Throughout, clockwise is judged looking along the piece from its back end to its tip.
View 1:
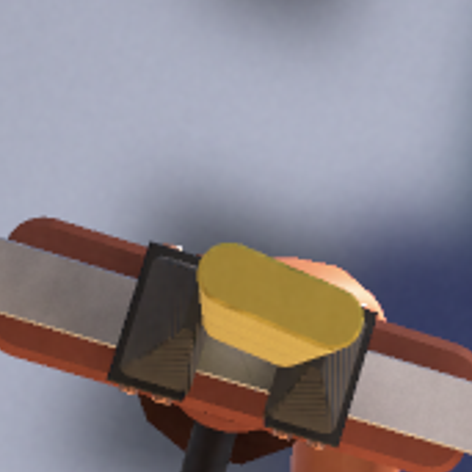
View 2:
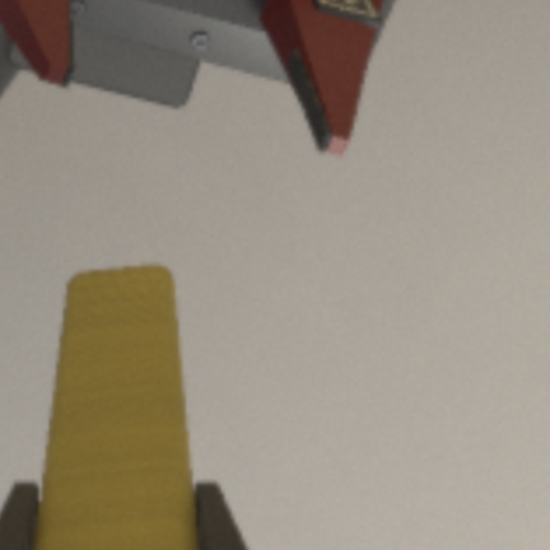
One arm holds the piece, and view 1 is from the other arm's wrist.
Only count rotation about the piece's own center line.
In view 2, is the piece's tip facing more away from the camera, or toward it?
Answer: away

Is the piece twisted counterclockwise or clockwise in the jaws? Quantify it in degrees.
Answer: counterclockwise, 6°
